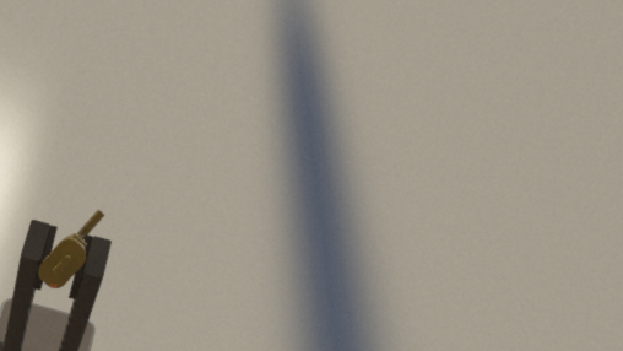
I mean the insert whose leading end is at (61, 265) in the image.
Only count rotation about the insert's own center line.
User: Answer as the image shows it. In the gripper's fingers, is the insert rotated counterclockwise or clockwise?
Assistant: Clockwise
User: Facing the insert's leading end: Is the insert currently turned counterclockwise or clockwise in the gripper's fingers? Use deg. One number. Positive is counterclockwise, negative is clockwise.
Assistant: -27
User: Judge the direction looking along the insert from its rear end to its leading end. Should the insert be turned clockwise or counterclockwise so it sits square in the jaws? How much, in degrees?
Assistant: 27° clockwise
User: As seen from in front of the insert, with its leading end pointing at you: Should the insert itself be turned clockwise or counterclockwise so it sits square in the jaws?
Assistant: Counterclockwise
